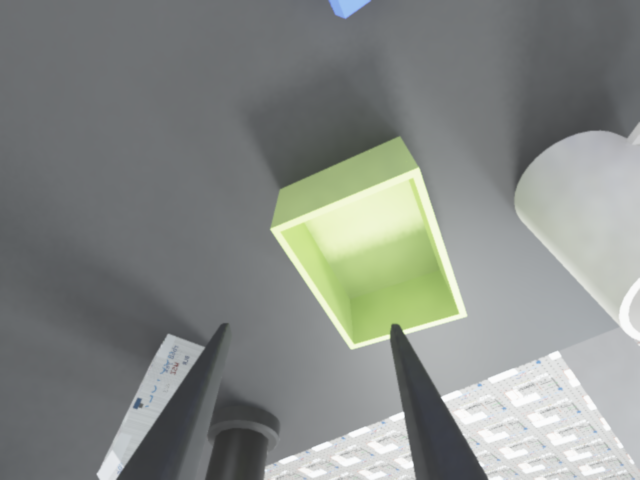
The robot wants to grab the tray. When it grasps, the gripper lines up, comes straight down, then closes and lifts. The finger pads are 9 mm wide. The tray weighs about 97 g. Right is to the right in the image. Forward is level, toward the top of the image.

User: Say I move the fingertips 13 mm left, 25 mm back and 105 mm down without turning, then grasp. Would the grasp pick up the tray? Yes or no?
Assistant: Yes

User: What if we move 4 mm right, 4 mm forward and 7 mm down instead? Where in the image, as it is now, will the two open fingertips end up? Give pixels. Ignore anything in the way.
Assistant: (244, 308) and (399, 309)

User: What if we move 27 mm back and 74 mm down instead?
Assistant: (265, 261) and (364, 261)

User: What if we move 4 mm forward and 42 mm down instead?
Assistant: (249, 254) and (376, 254)

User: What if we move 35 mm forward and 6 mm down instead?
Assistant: (218, 245) and (400, 245)
